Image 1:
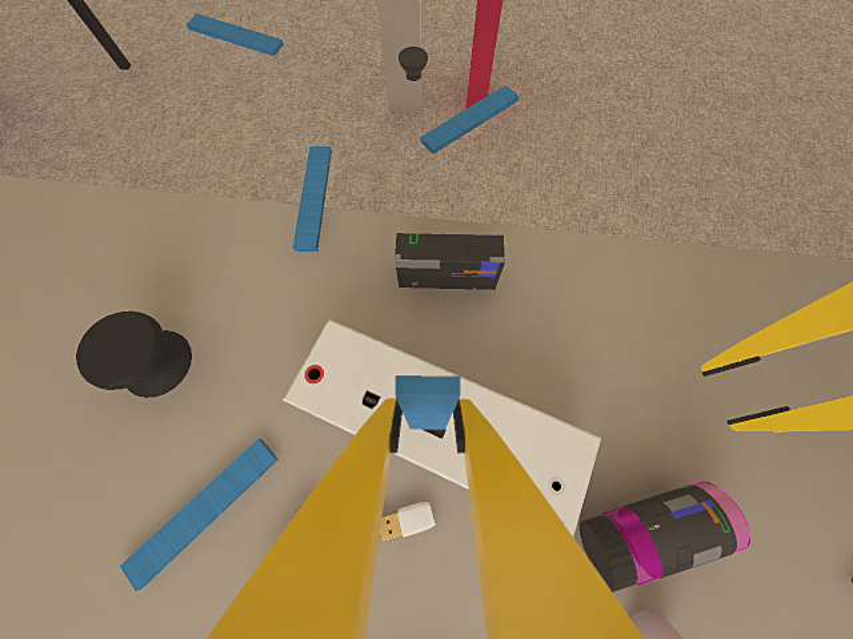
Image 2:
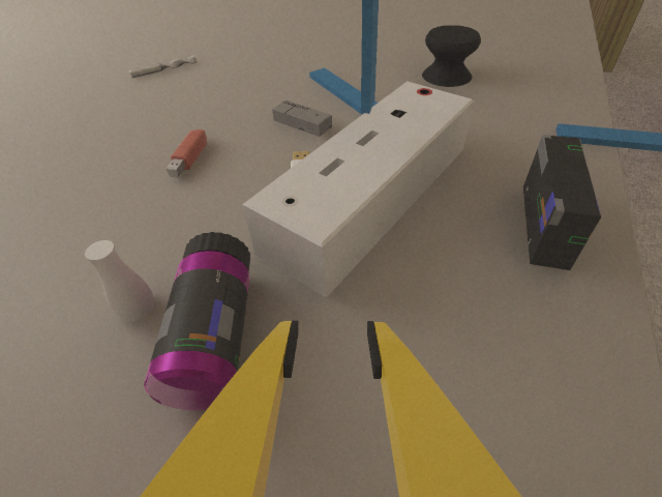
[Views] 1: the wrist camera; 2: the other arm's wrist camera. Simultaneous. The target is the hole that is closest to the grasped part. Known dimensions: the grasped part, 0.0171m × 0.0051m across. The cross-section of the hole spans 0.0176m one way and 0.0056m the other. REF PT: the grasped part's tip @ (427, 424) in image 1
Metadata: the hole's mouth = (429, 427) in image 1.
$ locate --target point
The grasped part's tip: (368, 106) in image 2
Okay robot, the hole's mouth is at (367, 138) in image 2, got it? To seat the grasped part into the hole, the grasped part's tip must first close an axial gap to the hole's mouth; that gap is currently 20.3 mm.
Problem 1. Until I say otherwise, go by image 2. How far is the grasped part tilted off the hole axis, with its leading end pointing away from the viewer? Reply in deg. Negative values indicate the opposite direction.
0.0
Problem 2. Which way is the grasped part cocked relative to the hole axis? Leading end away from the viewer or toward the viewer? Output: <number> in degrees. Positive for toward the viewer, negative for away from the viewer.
0.0
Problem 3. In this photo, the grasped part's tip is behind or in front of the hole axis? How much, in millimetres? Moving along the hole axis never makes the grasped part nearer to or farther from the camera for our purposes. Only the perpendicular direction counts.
Behind, 1.0 mm
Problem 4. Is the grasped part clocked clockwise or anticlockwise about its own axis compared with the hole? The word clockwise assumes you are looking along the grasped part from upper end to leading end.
Anticlockwise
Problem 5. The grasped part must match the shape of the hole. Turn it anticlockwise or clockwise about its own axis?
Clockwise
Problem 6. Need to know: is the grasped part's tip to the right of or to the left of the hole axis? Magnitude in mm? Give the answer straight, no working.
Left, 0.3 mm
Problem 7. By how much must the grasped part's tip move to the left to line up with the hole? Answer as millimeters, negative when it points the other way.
-0.3
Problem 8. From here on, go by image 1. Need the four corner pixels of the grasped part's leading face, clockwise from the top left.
(410, 418), (445, 418), (445, 429), (410, 429)
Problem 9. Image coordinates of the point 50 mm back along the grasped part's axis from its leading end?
(427, 409)
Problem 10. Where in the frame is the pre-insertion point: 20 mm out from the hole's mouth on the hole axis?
(429, 423)
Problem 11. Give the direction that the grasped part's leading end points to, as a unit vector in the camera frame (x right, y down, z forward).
[0.00, 0.35, 0.94]
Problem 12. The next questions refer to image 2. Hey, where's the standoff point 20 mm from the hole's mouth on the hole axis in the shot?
(368, 107)
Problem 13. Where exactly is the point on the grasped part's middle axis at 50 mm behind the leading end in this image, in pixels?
(370, 10)
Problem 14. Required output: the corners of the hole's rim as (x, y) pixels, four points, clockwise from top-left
(355, 143), (371, 130), (379, 133), (363, 146)
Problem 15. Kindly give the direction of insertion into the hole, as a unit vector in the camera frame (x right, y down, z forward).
[0.04, 0.70, 0.72]
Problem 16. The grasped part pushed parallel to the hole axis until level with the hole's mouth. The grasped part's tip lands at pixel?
(367, 137)
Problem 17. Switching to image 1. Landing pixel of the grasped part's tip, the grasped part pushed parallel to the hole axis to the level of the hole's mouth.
(427, 428)
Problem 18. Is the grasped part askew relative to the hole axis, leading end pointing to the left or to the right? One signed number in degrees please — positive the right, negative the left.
0.0
